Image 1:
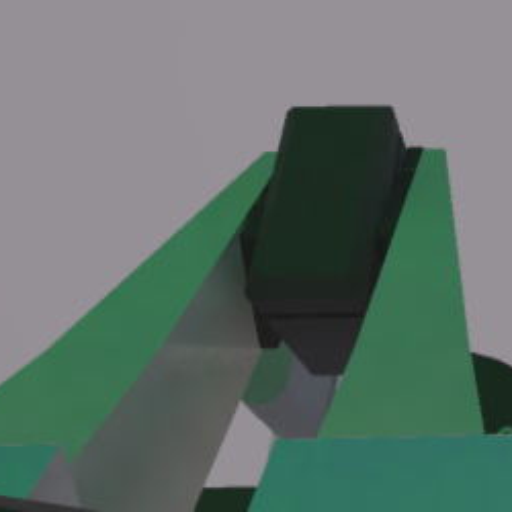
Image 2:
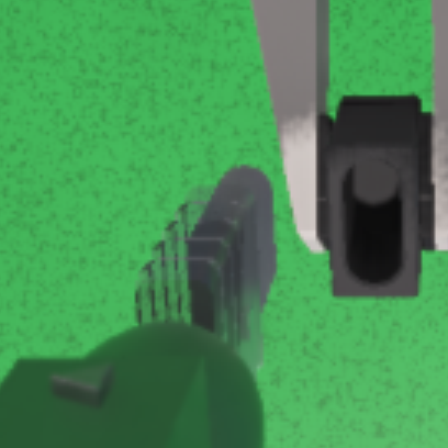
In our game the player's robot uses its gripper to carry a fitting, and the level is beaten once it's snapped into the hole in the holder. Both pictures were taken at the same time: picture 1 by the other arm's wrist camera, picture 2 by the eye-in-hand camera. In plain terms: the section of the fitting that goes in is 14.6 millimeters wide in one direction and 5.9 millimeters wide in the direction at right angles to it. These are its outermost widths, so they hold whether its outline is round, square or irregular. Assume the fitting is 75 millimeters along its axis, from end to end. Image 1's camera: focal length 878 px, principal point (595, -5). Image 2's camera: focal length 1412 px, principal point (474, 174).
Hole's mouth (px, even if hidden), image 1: (372, 286)
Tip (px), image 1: (271, 342)
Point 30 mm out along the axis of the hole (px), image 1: (414, 367)
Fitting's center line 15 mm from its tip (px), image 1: (304, 381)
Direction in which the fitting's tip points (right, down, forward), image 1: [0.00, -0.65, -0.76]
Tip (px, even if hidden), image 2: (248, 226)
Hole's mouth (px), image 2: (372, 223)
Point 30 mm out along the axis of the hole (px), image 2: (354, 328)
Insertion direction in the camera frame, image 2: [-0.01, -0.31, 0.95]
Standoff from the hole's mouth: 8.8 mm
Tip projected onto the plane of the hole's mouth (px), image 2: (259, 200)
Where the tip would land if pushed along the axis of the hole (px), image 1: (248, 316)
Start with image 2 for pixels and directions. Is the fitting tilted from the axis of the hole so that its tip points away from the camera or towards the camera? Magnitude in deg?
1° away
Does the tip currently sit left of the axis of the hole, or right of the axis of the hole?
Left
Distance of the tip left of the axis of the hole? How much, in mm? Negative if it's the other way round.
13.4
